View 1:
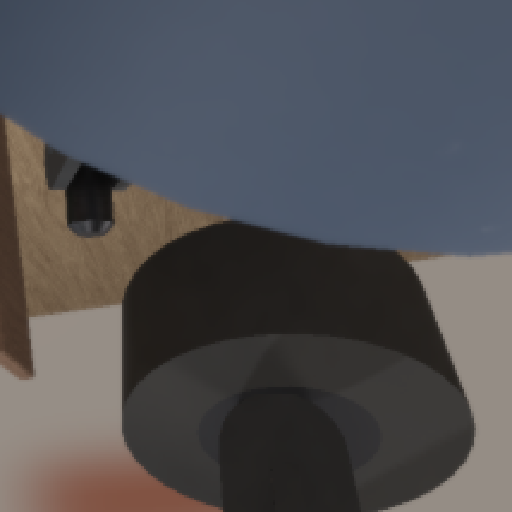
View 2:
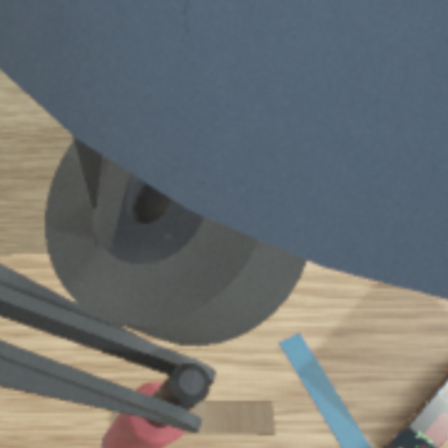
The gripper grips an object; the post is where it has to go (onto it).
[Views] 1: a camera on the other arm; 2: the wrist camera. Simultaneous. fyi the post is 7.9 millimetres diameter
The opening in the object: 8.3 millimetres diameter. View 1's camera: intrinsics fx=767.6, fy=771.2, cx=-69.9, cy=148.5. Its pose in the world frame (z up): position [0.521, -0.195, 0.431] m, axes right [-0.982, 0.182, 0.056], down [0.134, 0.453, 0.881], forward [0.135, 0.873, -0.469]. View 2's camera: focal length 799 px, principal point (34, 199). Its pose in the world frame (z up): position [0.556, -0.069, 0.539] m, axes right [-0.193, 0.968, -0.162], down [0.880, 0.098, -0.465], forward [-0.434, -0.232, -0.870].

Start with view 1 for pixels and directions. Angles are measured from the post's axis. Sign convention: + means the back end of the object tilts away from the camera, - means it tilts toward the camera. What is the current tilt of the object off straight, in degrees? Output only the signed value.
-35

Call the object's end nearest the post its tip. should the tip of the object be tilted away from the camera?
no

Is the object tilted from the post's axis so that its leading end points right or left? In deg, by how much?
Right, 1°
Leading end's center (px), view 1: (264, 313)
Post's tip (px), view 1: (91, 234)
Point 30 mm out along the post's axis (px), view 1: (103, 426)
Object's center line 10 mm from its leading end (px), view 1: (274, 369)
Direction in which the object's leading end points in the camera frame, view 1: [0.19, -0.62, 0.76]
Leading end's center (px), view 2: (200, 233)
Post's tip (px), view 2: (191, 382)
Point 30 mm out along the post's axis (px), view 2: (223, 352)
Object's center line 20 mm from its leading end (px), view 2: (149, 201)
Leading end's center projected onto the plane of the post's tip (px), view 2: (188, 255)
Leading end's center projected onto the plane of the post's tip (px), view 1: (253, 224)

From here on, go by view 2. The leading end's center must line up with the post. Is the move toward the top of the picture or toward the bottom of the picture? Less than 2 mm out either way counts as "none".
Down

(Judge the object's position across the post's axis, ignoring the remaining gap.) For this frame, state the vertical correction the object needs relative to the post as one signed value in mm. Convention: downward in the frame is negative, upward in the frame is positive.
-25.1 mm
